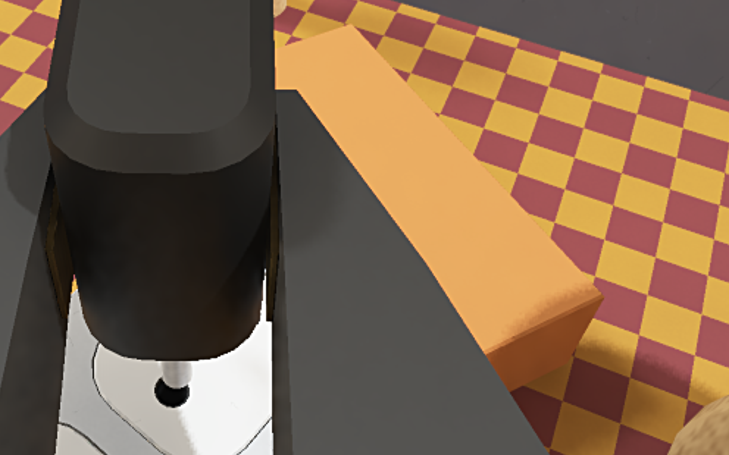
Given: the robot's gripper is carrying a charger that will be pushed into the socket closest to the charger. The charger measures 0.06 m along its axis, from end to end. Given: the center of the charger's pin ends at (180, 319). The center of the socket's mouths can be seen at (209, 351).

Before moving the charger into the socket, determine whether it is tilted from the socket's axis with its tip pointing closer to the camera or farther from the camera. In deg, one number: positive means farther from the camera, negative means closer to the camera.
-1

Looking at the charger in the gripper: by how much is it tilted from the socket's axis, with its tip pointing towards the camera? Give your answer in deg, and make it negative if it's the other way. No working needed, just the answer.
1

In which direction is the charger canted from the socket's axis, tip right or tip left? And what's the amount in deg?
right, 10°

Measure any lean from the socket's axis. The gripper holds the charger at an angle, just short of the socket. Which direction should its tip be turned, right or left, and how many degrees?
Left, 10 degrees

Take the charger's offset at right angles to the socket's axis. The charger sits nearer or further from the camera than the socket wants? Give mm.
Nearer, 3.8 mm.

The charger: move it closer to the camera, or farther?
Farther

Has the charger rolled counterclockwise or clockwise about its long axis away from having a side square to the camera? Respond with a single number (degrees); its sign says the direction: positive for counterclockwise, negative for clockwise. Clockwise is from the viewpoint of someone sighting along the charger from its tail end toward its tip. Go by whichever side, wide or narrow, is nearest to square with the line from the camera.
-5

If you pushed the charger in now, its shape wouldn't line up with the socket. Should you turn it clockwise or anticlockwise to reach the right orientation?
Turn it clockwise.
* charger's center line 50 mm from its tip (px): (167, 87)
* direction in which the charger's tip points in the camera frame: [0.00, 0.63, 0.78]
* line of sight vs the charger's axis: 31°
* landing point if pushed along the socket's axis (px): (168, 359)
